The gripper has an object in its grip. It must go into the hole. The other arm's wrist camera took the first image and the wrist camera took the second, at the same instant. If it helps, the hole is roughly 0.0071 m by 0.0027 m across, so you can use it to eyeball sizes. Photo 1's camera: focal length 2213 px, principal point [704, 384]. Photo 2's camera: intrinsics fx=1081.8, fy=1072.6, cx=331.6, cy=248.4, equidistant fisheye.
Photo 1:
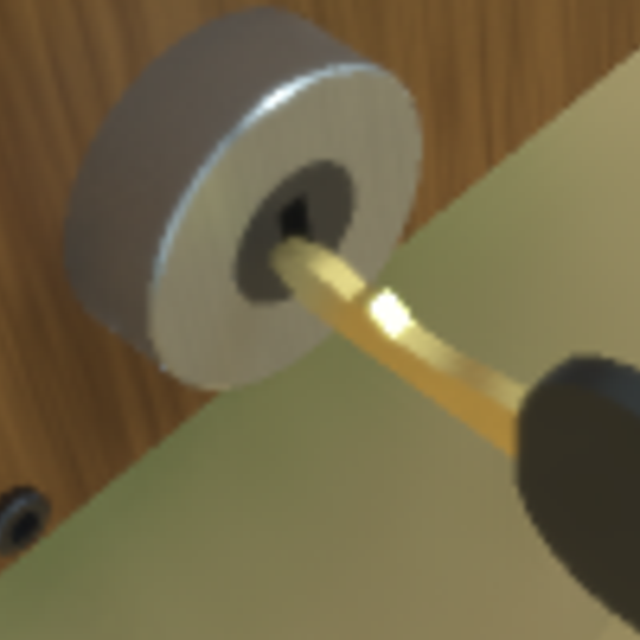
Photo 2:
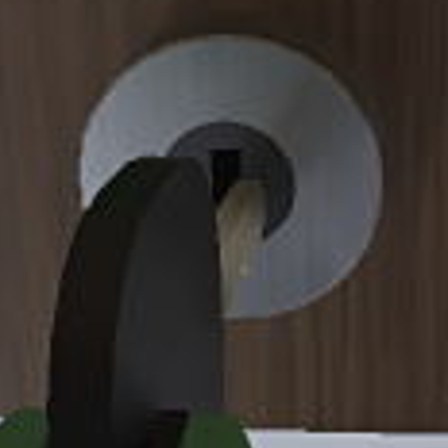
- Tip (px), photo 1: [282, 251]
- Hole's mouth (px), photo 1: [295, 233]
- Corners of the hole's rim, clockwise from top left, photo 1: [276, 212], [303, 191], [314, 254], [288, 274]
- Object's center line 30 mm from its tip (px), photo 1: [595, 476]
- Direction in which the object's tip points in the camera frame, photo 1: [-0.79, -0.55, 0.28]
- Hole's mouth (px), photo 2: [226, 185]
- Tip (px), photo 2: [254, 205]
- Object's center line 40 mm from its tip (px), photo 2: [143, 423]
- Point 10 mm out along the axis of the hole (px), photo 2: [209, 231]
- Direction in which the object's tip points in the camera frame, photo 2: [0.09, -0.34, 0.94]
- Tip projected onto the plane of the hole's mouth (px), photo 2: [255, 199]
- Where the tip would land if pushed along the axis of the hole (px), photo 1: [268, 242]

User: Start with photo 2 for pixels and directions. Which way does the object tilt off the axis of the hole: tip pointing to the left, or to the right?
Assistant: Right

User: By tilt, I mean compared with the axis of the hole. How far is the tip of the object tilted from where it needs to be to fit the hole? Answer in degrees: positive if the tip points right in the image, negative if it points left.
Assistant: +4°

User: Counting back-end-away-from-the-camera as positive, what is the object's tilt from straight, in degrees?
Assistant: -4 degrees

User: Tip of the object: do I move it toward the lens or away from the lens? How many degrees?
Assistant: Toward the lens, 4°

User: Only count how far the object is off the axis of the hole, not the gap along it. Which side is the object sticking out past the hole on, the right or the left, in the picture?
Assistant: right

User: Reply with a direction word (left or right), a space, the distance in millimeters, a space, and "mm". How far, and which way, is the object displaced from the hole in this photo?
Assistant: right 2.9 mm

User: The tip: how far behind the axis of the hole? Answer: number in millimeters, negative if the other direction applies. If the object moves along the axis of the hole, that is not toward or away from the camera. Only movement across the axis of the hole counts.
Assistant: 0.3
